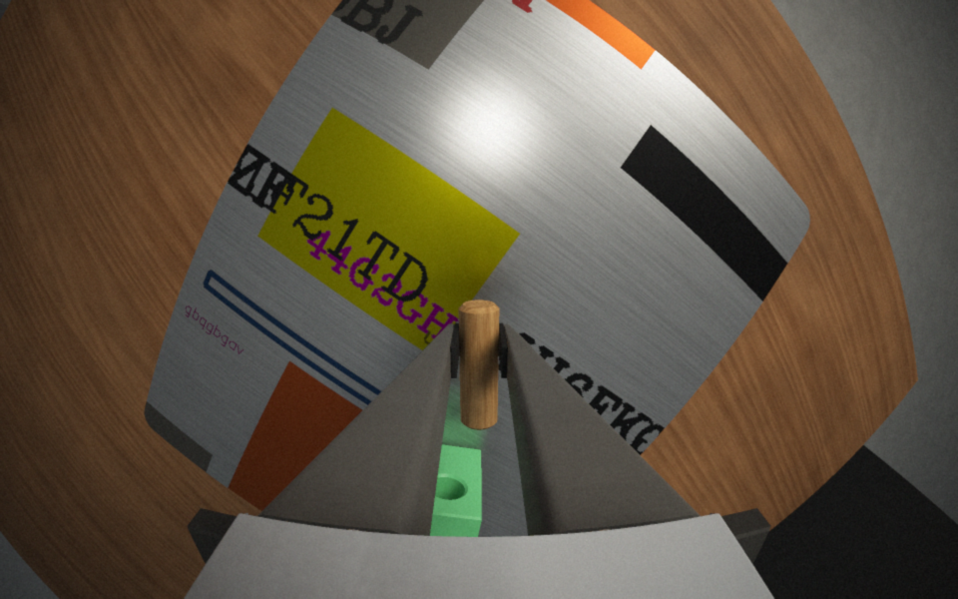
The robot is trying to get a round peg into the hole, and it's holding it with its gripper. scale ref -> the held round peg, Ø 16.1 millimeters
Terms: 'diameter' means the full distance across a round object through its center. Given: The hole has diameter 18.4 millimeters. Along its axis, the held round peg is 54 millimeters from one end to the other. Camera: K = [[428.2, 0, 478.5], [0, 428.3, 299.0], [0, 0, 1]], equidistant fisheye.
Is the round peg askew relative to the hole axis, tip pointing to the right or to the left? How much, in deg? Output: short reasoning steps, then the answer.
Tip at (478, 422)
50 mm back along its center line: (478, 312)
If it were straight, that would be at (498, 314)
The difference has a component of 19.7 px to the left
At about 2.52 px/mm, that's 19.7 / 2.52 = 7.8 mm
Its tail end leans asin(7.8 / 50) = 9° that way, so its tip points to the right
Final answer: 9 degrees right

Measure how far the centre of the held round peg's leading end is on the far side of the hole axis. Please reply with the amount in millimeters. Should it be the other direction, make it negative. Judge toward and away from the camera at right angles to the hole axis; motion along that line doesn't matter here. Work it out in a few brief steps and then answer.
Tip at (478, 422), hole at (447, 486)
Gap along the axis ≈ 45.1 mm
Pushed straight in, it lands at (464, 499)
Its miss has a component of 9.6 px nearer to the camera
Scale that way ≈ 1.26 px/mm
Offset = 9.6 / 1.26 = 7.6 mm
Final answer: -7.6

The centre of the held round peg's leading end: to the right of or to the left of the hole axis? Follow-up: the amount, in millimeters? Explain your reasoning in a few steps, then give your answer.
Tip at (478, 422), hole at (447, 486)
Gap along the axis ≈ 45.1 mm
Pushed straight in, it lands at (464, 499)
Its miss has a component of 19.2 px to the right
Scale that way ≈ 2.03 px/mm
Offset = 19.2 / 2.03 = 9.5 mm
Final answer: 9.5 mm right
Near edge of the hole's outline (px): (444, 497)
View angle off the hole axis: 51 degrees
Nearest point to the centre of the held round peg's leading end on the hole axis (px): (459, 410)
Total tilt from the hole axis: 9 degrees
